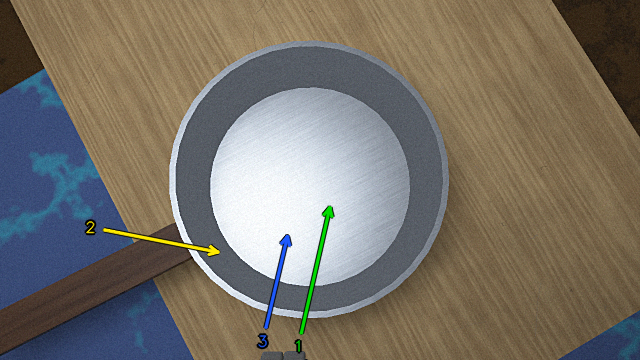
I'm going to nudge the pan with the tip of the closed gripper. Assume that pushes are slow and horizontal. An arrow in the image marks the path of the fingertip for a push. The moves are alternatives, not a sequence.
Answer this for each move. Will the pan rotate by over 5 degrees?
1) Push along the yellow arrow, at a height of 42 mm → Yes.
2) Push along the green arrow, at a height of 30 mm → Yes.
